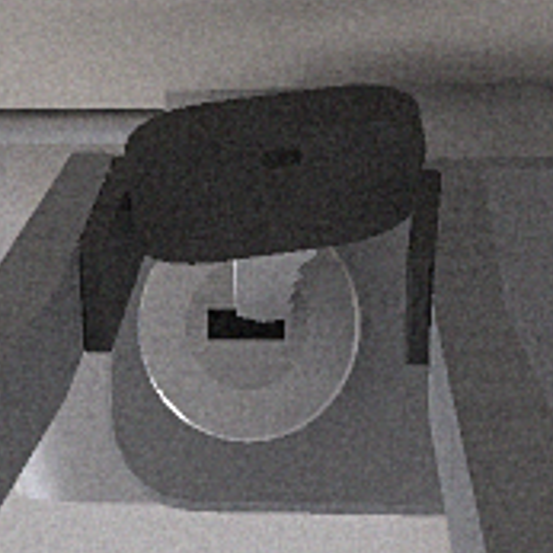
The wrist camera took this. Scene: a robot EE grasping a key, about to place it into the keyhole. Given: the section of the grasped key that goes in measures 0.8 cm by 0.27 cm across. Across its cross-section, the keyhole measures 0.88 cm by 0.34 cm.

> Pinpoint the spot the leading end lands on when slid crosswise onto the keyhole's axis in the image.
[243, 324]

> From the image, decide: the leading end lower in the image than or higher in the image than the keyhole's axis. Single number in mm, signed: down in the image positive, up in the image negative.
-1

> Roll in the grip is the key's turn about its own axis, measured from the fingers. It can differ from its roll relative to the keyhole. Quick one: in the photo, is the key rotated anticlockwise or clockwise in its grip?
It's rotated anticlockwise in its grip.

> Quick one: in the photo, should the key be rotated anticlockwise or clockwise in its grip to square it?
It should be rotated clockwise in its grip.

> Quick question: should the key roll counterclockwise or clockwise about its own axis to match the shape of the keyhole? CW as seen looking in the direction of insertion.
Clockwise

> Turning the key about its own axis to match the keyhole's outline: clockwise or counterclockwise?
Clockwise

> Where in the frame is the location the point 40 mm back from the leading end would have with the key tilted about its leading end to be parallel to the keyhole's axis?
[118, 315]

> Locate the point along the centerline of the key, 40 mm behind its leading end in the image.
[277, 141]

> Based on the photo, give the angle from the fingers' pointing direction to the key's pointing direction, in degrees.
54°

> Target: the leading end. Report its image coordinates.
[273, 309]

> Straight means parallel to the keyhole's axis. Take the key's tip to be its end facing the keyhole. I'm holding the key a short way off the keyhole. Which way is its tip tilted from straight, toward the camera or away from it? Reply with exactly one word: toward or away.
away

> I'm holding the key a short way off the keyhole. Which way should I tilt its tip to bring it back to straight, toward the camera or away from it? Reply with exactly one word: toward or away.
toward

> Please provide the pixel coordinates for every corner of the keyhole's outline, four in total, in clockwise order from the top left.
[208, 308], [285, 308], [285, 340], [208, 340]

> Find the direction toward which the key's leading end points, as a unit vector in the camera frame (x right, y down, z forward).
[-0.14, 0.45, 0.88]

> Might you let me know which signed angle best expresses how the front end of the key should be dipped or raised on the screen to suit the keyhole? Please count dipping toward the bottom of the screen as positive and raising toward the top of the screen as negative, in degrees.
-21°

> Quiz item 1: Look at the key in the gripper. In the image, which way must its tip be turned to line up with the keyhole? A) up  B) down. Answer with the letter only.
A

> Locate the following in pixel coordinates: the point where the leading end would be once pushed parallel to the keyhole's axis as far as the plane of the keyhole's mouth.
[276, 309]

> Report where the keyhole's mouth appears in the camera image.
[246, 324]

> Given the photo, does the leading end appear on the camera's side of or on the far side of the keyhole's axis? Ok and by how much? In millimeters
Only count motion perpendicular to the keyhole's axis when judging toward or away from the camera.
Camera's side, 3 mm

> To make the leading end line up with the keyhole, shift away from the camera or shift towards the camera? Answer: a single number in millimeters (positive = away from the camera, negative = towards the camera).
3
